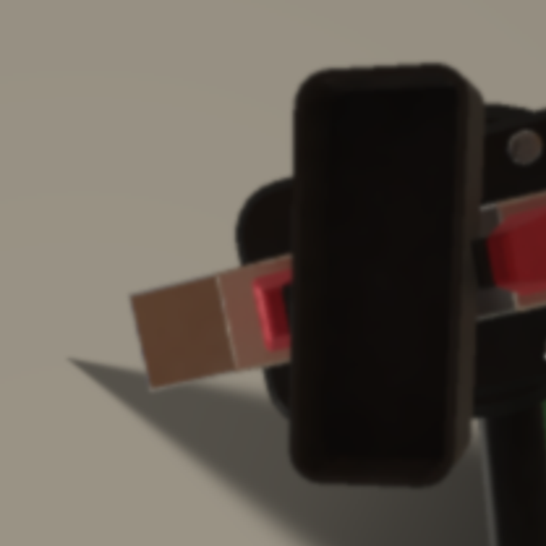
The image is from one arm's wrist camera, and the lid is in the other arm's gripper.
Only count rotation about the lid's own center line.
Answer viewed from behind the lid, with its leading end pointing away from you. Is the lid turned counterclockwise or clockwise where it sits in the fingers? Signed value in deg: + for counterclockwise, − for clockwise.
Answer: 13
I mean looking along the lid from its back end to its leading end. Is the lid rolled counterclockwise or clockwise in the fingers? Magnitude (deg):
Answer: 13 deg counterclockwise
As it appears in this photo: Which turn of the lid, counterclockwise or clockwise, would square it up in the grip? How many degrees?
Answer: 13 deg counterclockwise
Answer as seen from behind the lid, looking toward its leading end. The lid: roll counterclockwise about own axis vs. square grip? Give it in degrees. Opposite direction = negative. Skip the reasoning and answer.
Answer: 13
